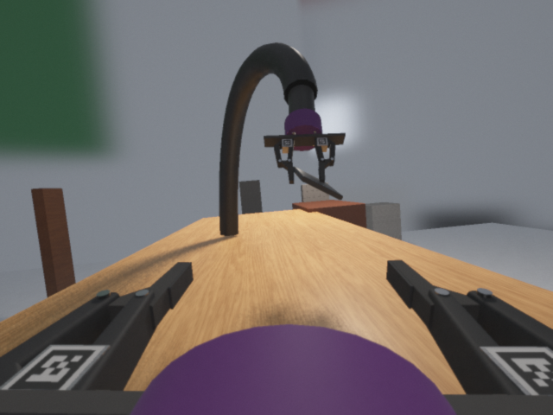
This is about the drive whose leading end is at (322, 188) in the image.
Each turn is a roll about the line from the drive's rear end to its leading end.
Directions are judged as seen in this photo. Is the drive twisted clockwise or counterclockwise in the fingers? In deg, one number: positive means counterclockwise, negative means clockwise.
-29.1
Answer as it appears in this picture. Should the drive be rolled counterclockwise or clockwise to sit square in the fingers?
counterclockwise
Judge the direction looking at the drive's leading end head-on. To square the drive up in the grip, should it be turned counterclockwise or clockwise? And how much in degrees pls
29.1 degrees counterclockwise
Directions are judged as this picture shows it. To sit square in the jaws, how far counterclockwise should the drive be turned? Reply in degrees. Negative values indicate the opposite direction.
+29.1
